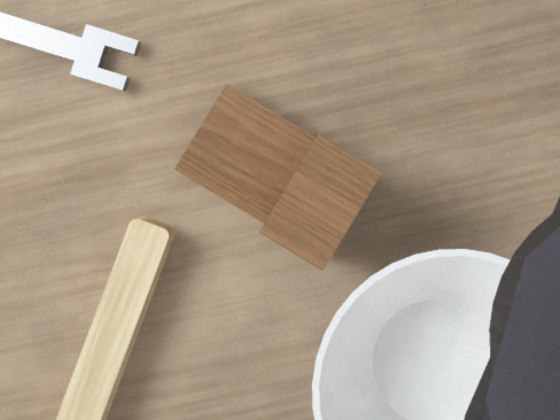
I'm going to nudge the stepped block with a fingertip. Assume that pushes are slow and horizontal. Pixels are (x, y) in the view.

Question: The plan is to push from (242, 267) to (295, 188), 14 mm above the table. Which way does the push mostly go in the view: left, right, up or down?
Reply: up

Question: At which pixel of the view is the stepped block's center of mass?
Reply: (296, 185)

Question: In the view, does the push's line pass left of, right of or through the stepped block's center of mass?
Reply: Through it

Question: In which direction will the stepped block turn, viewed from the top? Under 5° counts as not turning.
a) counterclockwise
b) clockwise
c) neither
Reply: c
